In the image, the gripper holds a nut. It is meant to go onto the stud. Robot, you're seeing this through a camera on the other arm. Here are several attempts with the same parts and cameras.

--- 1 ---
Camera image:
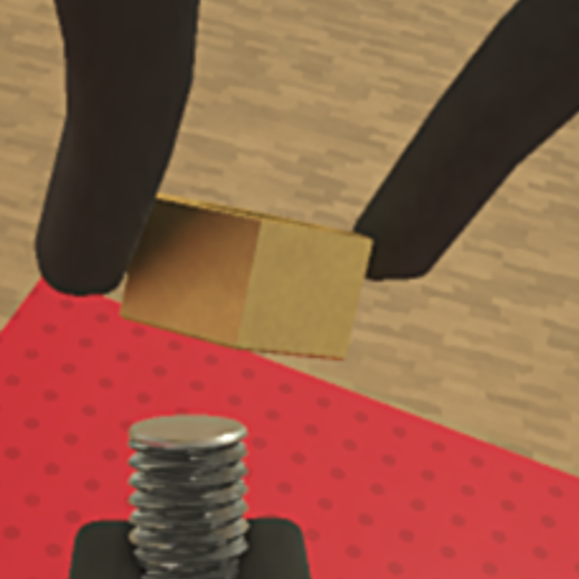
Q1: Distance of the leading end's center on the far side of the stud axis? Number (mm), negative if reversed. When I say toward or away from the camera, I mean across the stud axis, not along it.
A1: -8.8

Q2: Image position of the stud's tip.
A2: (187, 426)

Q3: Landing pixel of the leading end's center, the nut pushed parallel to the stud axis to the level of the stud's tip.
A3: (230, 447)

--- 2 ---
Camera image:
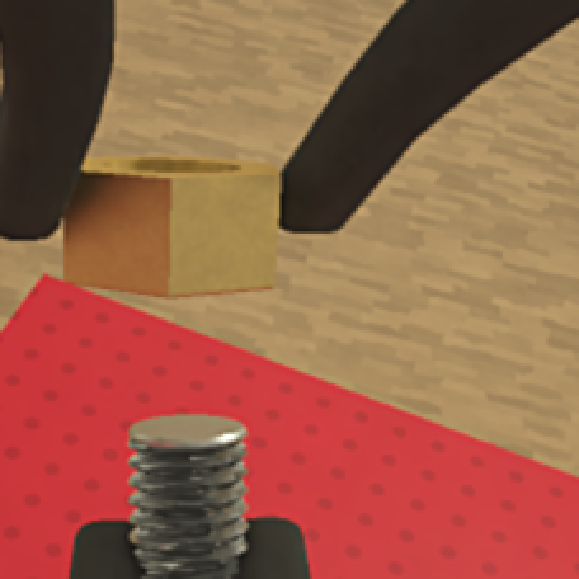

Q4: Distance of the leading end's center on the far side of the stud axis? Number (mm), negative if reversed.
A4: 1.6

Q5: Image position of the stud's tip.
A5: (187, 426)

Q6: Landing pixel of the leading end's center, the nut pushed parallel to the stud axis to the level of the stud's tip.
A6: (173, 423)

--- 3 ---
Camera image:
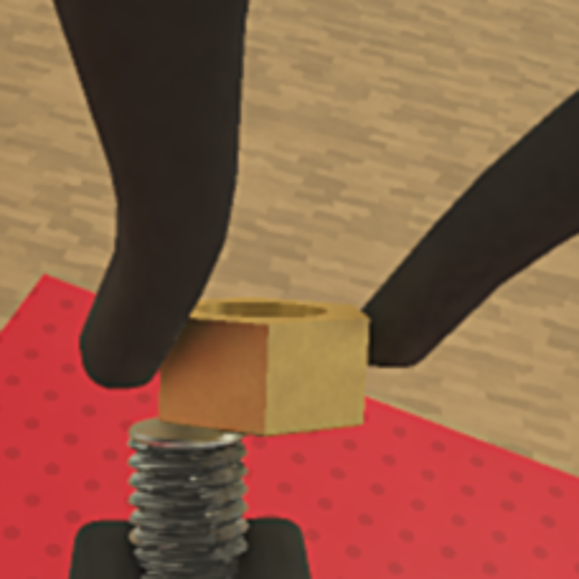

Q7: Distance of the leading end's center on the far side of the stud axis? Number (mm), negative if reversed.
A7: 1.9

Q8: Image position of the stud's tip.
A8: (187, 426)

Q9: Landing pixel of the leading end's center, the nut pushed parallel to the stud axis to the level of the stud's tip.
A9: (257, 422)

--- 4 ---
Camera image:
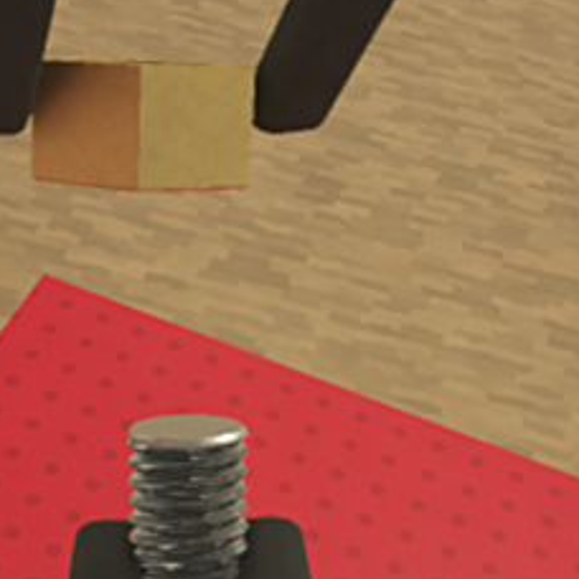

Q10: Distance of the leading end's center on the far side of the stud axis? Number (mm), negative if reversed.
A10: 1.6

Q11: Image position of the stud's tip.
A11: (187, 426)

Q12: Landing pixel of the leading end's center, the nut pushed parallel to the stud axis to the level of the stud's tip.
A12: (148, 424)

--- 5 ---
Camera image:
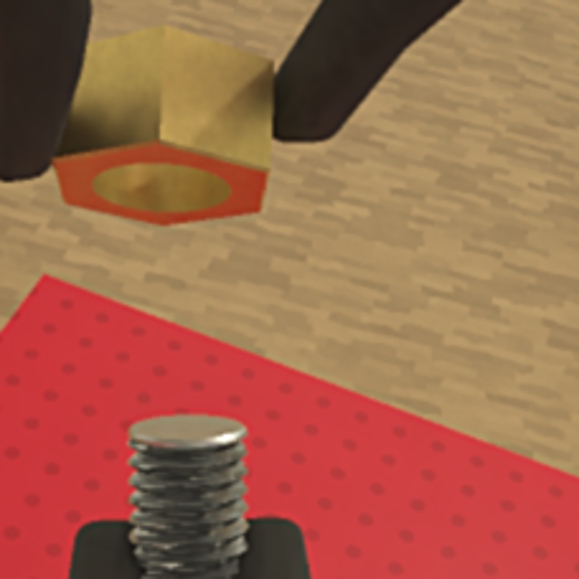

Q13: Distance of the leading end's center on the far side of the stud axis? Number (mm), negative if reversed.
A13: -0.2

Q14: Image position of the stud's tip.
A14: (187, 426)

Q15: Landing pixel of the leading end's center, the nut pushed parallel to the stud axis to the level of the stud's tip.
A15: (166, 427)
